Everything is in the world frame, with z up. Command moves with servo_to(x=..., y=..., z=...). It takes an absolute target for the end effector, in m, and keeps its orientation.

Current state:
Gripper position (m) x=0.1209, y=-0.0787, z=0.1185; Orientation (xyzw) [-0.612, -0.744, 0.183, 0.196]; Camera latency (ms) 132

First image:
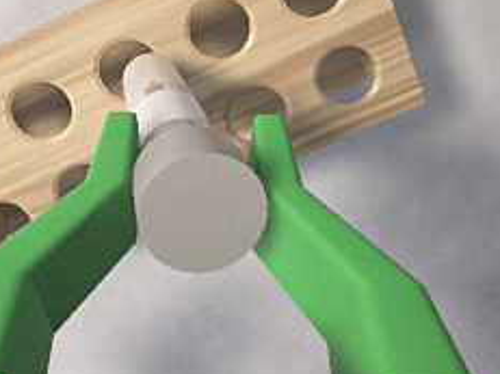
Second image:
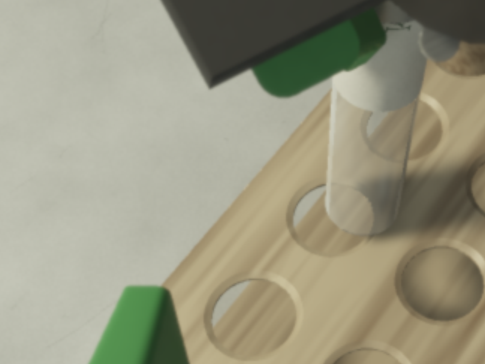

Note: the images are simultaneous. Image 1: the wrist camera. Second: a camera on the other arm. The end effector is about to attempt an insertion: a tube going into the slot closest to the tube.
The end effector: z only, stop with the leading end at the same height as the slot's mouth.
servo_to(x=0.1209, y=-0.0787, z=0.1162)
